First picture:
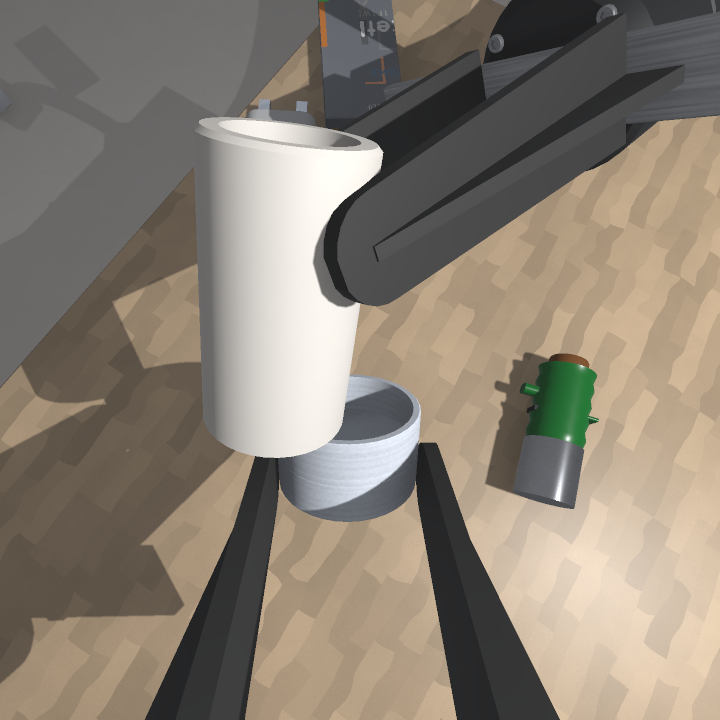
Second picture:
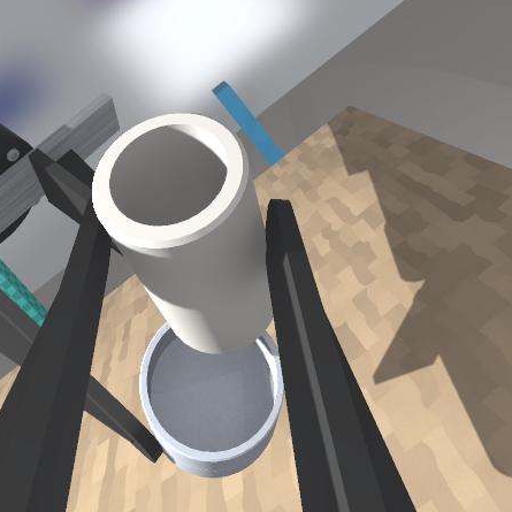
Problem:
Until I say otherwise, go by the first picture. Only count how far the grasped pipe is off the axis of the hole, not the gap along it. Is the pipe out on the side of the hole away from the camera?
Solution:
No
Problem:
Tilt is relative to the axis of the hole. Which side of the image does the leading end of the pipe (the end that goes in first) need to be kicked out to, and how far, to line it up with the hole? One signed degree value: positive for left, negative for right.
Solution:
-6°
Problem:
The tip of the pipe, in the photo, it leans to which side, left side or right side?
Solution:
left
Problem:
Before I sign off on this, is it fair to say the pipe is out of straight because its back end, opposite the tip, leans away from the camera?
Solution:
No
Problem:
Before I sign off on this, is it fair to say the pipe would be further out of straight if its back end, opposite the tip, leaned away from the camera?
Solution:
No
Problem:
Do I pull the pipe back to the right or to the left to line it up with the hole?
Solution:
right
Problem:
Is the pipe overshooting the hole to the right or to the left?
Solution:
left
